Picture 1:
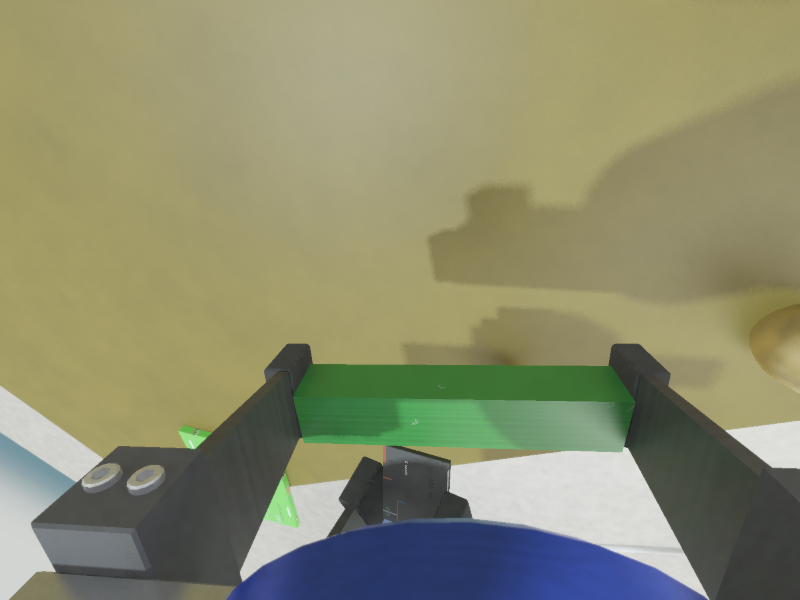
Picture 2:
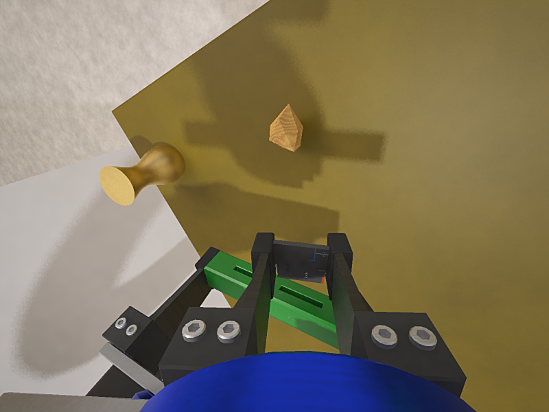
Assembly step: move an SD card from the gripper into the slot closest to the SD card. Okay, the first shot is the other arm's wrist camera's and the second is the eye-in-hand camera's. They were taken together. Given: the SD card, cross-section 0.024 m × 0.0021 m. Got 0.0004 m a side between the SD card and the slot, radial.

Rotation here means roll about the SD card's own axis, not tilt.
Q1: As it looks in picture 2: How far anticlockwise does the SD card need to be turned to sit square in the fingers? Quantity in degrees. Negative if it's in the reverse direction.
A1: 7

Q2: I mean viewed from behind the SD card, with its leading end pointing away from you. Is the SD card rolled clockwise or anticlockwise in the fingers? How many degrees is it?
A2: 7 degrees clockwise

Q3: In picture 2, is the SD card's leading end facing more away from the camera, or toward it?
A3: away

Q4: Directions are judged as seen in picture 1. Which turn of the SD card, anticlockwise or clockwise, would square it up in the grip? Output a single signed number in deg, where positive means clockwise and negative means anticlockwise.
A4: 7

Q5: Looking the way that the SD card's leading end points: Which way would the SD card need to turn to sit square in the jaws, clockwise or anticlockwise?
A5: anticlockwise
